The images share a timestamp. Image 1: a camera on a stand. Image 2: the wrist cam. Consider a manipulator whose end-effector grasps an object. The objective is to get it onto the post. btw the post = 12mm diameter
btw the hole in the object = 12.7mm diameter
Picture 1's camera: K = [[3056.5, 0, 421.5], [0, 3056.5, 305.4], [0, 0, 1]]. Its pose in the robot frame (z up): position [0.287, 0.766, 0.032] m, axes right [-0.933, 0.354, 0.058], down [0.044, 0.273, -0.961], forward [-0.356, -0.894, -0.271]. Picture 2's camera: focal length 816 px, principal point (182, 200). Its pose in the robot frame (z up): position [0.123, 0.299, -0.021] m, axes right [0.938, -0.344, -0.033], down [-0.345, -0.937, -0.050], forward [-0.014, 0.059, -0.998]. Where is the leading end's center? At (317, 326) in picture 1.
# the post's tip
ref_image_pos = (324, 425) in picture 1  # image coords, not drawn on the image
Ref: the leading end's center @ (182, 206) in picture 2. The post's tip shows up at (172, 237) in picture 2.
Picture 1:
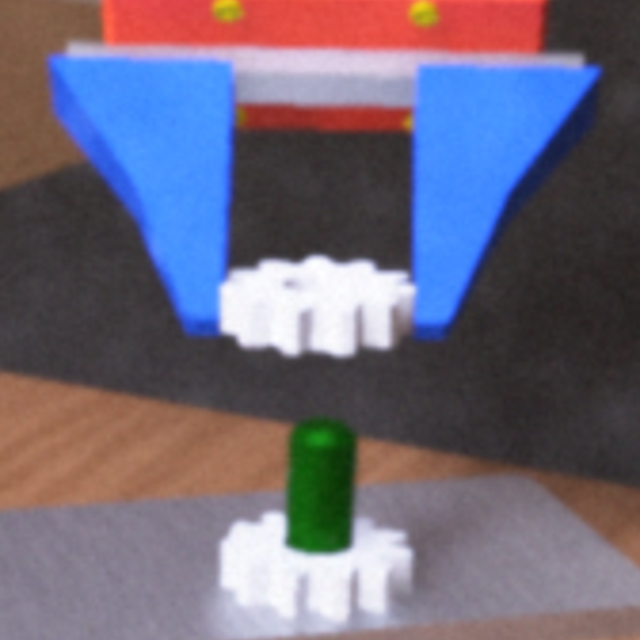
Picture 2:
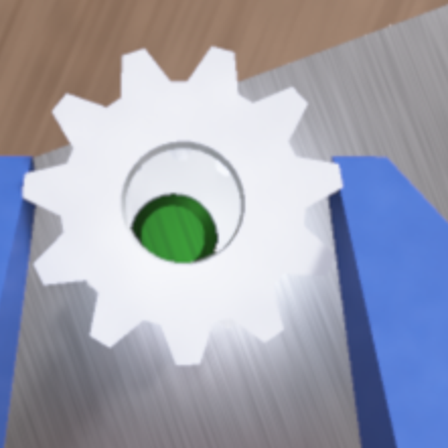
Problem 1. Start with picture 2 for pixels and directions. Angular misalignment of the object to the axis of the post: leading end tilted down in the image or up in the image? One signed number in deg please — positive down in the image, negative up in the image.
0
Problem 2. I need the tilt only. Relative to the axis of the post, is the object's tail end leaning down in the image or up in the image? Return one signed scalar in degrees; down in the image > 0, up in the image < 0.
0
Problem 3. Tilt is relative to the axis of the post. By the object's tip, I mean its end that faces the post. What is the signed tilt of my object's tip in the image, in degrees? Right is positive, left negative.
-2°
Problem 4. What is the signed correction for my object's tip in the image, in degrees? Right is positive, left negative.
2°
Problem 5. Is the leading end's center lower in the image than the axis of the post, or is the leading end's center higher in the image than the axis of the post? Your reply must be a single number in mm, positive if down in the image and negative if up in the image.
-3.3
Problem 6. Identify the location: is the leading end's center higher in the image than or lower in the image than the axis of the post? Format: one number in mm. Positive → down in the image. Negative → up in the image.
-3.3
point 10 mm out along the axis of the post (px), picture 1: (327, 368)
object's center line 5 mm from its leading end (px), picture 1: (318, 298)
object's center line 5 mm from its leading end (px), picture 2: (182, 204)
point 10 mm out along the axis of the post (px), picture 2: (168, 236)
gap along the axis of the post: 18.2 mm
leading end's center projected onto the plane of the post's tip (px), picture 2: (187, 212)
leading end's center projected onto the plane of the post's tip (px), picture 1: (312, 430)
